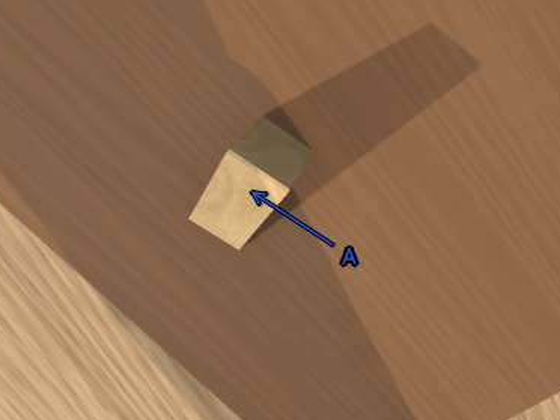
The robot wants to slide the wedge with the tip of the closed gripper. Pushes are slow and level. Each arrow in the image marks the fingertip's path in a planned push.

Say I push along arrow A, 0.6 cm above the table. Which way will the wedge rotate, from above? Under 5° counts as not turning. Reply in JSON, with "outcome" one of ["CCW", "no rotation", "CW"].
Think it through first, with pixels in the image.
The push goes from (332, 244) to (252, 192).
In the image, it goes mostly left.
The center of mass is at (251, 182). Projected to the push's height, it's at (258, 173).
The push's line passes below the center of mass.
Pushing left, below the center of mass, turns it clockwise.
Answer: {"outcome": "CW"}
